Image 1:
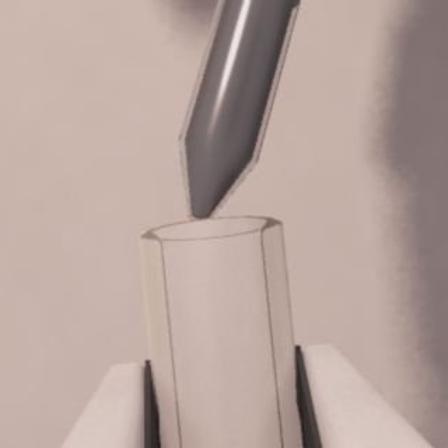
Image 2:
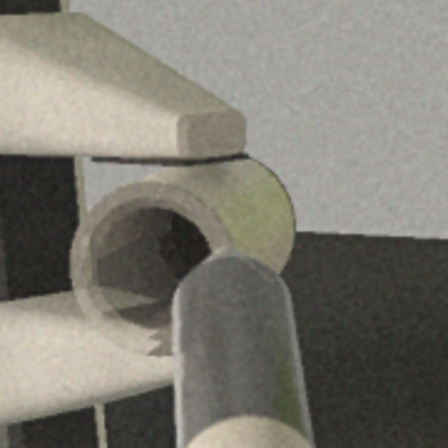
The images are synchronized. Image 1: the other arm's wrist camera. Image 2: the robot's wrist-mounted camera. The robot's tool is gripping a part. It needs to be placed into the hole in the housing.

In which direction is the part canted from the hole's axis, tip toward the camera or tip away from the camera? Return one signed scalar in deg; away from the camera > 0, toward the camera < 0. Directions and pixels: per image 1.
-13.6

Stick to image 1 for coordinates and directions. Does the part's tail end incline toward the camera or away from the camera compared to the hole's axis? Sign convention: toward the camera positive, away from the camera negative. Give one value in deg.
-13.6

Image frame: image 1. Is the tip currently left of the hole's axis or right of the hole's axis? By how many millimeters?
left, 2.0 mm

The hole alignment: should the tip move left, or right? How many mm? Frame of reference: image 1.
right, 2.0 mm

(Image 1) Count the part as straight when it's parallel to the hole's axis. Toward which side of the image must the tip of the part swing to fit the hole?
Right

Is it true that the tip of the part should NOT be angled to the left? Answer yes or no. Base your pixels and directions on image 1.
yes

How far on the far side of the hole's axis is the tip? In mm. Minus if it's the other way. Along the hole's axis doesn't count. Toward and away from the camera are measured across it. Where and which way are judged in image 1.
12.6

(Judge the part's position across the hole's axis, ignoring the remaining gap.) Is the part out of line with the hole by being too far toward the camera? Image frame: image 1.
No
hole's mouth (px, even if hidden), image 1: [210, 229]
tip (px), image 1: [198, 219]
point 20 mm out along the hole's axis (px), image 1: [199, 121]
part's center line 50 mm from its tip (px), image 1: [258, 6]
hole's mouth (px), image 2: [152, 271]
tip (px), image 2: [227, 259]
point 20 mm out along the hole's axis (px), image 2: [116, 293]
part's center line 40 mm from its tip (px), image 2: [241, 409]
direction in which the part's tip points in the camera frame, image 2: [-0.04, -0.64, 0.77]
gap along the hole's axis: 4.0 mm
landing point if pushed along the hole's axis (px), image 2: [232, 255]
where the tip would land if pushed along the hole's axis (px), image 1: [200, 239]

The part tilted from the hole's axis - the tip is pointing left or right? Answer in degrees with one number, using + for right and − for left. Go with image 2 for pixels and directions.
-14.0

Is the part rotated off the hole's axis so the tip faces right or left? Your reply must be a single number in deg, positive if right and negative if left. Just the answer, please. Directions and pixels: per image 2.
-14.0
